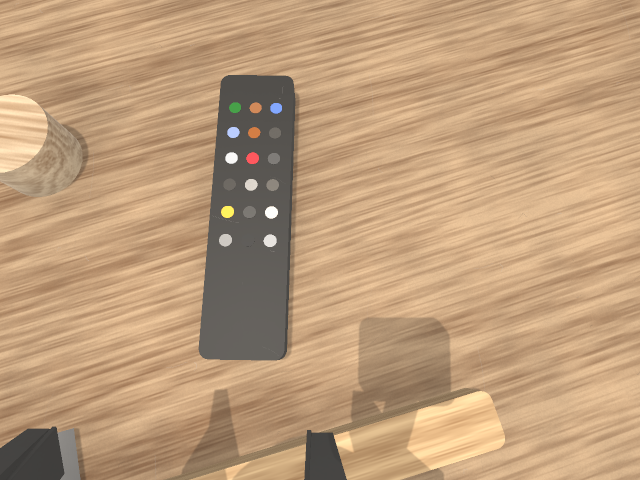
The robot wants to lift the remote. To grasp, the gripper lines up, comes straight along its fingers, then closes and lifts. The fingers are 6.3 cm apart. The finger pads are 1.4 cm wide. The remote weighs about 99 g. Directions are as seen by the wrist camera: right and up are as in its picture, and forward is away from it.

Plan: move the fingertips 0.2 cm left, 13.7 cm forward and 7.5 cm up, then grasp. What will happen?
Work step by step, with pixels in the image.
Open fingertips: [200, 202] and [311, 203]
Their height above the table: 1.1 cm
Way in: clear.
The fingers overlap it by 1.2 cm from their tips.
Width at the pads: 4.3 cm
Once gripped, the pads press on it head-on.
Weight: about 99 g
Center of mass: [252, 210]
The pads can hold that.
Answer: It's held firmly, and lifts cleanly.

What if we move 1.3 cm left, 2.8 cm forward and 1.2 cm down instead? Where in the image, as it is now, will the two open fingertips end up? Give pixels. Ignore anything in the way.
[72, 445] and [269, 448]

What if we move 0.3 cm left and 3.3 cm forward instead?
[111, 402] and [301, 405]

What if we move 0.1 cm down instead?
[61, 454] and [306, 458]
